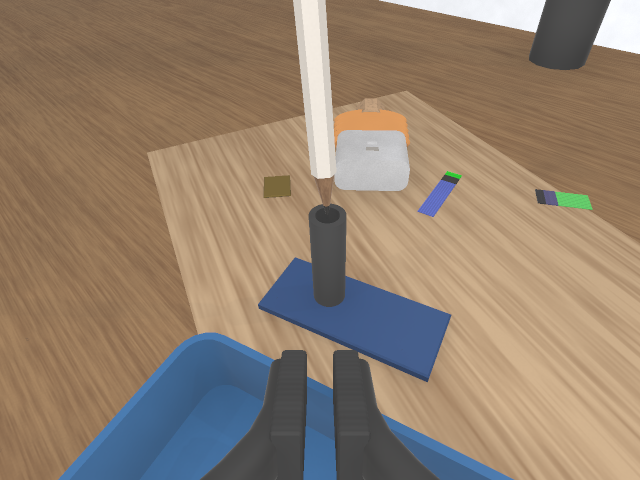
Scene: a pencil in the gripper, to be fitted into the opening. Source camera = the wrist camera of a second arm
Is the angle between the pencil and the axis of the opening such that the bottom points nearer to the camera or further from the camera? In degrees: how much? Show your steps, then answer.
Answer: Bottom at [327, 214]
50 mm back along its center line: [314, 59]
If it were straight, that would be at [323, 66]
The difference has a component of 10.1 px further from the camera
At about 1.37 px/mm, that's 10.1 / 1.37 = 7.4 mm
Its top leans asin(7.4 / 50) = 9° that way, so its bottom points nearer to the camera
So: Nearer, 9°
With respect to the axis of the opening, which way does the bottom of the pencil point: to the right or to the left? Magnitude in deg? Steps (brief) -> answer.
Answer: Bottom at [327, 214]
50 mm back along its center line: [314, 59]
If it were straight, that would be at [323, 66]
The difference has a component of 9.6 px to the left
At about 3.73 px/mm, that's 9.6 / 3.73 = 2.6 mm
Its top leans asin(2.6 / 50) = 3° that way, so its bottom points to the right
So: Right, 3°
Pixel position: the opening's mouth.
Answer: [327, 215]
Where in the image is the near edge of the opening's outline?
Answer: [327, 223]
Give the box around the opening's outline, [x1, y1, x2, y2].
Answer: [315, 207, 340, 223]
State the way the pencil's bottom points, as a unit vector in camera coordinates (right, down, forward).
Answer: [0.08, 0.82, 0.57]
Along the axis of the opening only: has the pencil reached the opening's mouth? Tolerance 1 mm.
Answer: Yes
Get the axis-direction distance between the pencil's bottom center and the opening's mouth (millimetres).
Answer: 0.5 mm
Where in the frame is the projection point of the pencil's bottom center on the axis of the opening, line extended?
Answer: [327, 214]
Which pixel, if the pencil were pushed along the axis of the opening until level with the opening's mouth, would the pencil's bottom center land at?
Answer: [327, 215]
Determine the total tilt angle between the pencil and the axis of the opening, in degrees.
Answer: 9°
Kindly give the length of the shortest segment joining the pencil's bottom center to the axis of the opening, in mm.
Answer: 0.1 mm
